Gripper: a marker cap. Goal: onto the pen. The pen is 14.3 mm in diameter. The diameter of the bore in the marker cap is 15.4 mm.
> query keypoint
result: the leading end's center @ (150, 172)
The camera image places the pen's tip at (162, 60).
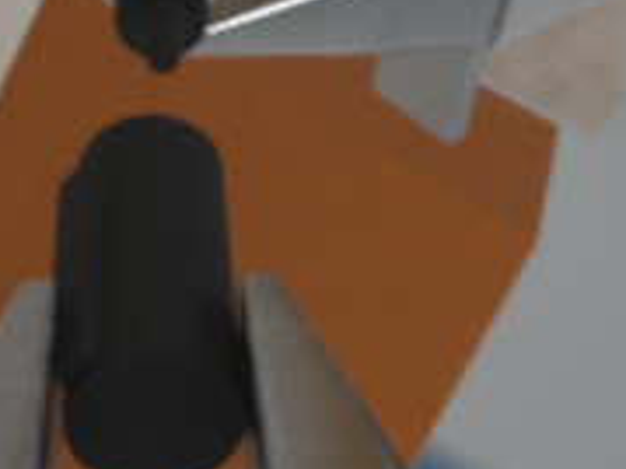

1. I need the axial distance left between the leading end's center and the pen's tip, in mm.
21 mm

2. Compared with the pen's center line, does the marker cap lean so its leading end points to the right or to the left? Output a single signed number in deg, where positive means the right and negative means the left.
-0.1

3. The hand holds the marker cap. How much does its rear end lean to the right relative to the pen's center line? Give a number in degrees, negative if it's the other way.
+0.1

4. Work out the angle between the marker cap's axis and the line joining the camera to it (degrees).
37.8°

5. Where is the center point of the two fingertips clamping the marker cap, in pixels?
(150, 337)

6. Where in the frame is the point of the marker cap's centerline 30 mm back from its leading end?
(153, 363)

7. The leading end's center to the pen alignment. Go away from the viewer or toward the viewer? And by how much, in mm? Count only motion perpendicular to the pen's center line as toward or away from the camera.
Toward, 2 mm

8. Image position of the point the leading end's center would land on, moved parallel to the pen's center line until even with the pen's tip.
(148, 70)

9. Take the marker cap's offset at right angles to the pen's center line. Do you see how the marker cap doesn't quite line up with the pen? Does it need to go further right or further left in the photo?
It needs to go further right.

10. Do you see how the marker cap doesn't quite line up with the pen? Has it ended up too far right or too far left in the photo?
It's ended up too far left.

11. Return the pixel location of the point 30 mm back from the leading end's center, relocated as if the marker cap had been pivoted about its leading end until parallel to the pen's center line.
(153, 364)

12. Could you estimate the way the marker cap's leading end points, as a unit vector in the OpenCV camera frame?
[-0.05, -0.46, 0.89]

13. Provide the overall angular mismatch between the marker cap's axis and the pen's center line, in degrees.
0.2°
